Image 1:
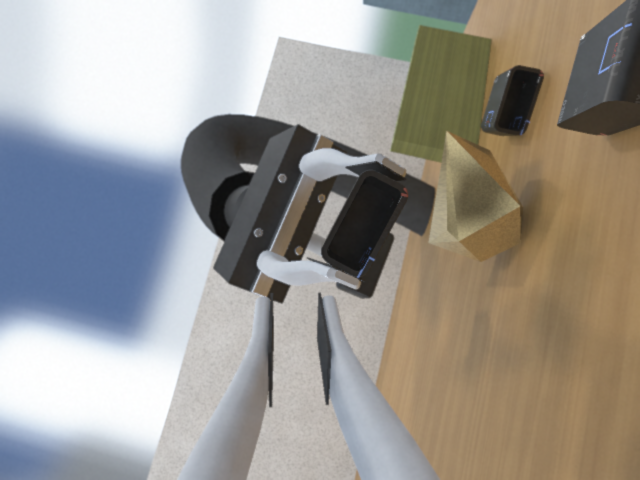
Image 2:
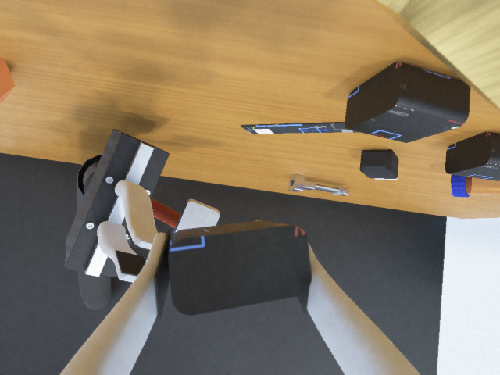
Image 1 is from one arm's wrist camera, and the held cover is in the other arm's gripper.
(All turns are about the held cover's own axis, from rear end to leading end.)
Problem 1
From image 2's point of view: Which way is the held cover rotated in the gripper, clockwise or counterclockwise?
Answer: Counterclockwise
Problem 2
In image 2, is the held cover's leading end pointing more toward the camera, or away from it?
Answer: Away
